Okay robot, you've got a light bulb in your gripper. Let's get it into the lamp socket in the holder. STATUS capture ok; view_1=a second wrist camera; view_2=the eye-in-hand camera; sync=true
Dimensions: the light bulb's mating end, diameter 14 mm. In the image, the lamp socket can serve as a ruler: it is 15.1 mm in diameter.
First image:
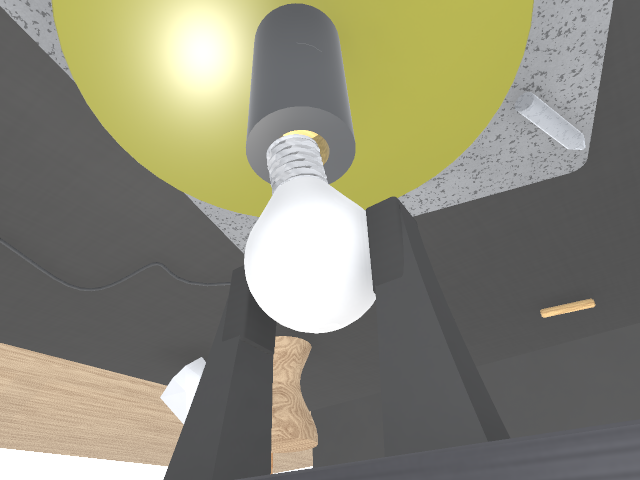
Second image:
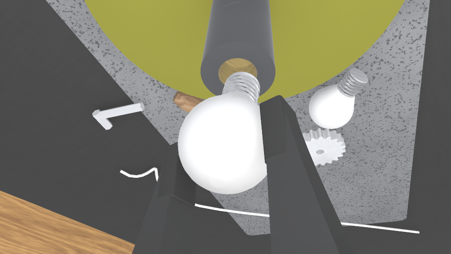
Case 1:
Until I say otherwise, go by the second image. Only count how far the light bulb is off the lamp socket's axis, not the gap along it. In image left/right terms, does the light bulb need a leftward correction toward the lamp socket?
Yes
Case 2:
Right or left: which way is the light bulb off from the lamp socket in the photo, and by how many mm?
Right, 2 mm
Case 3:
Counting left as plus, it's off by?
-2 mm
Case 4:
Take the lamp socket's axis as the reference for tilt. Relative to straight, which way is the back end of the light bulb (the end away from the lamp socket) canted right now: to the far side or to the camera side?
Camera side
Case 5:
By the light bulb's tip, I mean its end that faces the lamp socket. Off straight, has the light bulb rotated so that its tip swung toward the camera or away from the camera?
Away from the camera
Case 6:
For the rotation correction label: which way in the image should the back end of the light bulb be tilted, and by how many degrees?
Right, 8°
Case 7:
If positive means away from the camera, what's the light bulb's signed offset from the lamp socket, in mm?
+3 mm
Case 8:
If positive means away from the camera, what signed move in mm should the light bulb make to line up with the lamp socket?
-3 mm
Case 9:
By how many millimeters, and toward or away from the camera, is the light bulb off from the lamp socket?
3 mm away from the camera.
